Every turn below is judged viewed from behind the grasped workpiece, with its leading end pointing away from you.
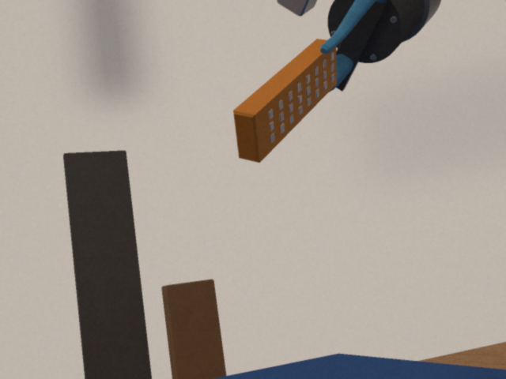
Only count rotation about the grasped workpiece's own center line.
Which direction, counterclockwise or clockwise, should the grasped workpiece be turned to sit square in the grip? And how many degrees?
counterclockwise, 25.2 degrees
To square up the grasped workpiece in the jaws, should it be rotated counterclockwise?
yes
